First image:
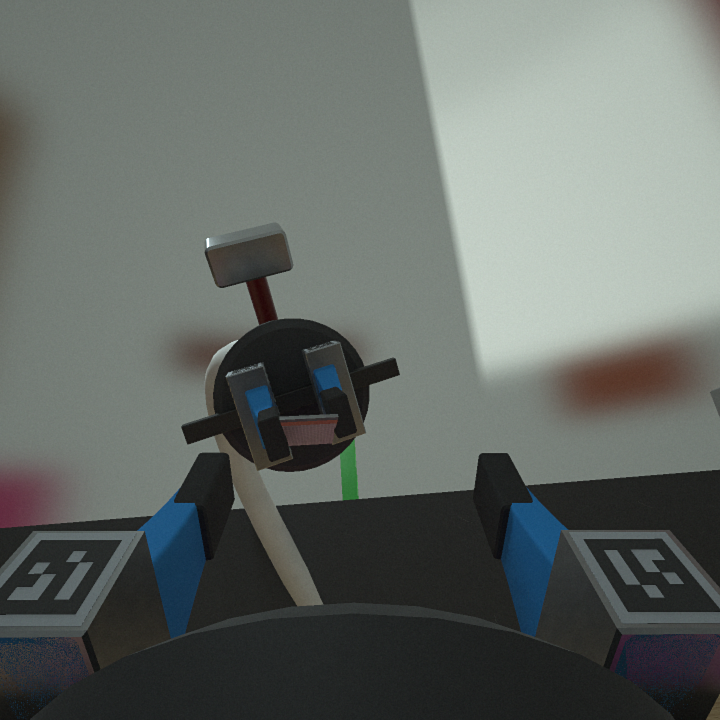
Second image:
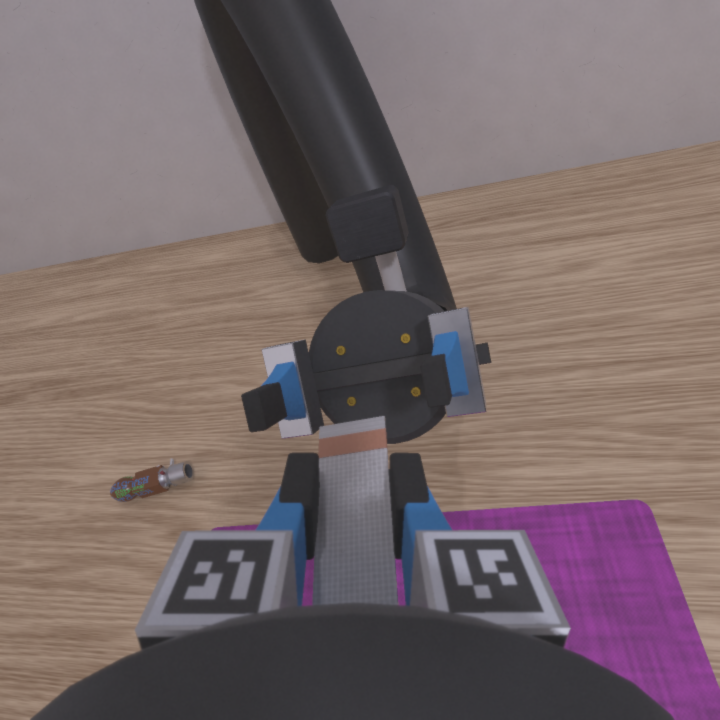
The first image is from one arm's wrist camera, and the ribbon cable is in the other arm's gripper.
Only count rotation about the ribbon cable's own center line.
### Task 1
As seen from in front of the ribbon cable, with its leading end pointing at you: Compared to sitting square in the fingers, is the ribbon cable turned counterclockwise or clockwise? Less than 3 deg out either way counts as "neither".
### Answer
clockwise

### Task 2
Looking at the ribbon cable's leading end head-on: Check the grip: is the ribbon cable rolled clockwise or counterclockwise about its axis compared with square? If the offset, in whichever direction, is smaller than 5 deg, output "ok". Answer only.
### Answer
clockwise

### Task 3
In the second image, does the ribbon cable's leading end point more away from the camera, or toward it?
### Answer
away
